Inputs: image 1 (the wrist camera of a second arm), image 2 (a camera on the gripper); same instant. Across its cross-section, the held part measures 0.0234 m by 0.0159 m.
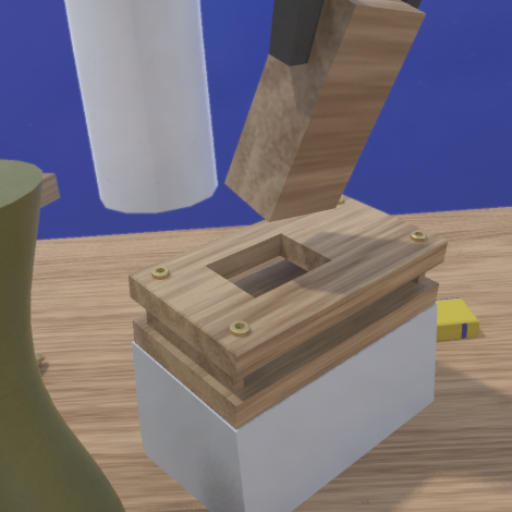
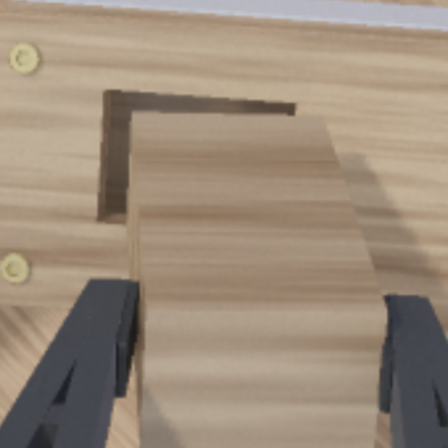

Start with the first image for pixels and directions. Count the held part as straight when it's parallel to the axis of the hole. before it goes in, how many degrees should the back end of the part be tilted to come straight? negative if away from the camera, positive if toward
-3°

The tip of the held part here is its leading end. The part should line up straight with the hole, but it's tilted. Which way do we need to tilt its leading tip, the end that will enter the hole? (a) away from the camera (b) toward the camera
b

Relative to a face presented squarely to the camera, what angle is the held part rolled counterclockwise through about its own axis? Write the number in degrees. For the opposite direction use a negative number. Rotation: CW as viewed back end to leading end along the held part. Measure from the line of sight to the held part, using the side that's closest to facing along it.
-36

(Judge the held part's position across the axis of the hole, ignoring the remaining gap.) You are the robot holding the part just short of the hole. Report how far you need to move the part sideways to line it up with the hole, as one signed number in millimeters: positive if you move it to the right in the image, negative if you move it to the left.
-2.2 mm

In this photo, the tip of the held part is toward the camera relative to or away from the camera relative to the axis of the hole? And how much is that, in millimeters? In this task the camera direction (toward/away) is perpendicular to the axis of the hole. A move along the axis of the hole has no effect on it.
4.9 mm away

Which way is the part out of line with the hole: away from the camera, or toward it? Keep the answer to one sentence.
It is out of line away from the camera.

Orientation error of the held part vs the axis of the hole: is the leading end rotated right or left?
Left
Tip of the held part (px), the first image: [281, 196]
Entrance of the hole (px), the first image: [269, 263]
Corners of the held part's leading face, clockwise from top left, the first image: [224, 183], [292, 173], [335, 208], [268, 222]
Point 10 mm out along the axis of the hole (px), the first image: [270, 226]
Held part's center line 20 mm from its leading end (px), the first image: [312, 120]
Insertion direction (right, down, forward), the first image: [-0.01, 0.86, 0.52]
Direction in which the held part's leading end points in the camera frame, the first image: [-0.31, 0.78, 0.55]
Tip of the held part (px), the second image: [224, 173]
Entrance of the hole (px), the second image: [195, 163]
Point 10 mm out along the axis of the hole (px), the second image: [187, 177]
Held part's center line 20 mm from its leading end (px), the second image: [238, 249]
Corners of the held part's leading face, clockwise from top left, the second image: [131, 112], [323, 116], [313, 232], [126, 230]
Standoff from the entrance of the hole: 15.7 mm
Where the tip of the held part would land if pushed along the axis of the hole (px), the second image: [234, 151]
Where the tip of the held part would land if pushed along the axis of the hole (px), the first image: [278, 253]

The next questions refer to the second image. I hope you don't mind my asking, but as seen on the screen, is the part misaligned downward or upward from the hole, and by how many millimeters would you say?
Upward, 1.6 mm

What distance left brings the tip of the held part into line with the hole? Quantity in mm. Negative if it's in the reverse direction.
5.2

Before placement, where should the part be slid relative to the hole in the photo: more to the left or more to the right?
It should be slid more to the left.
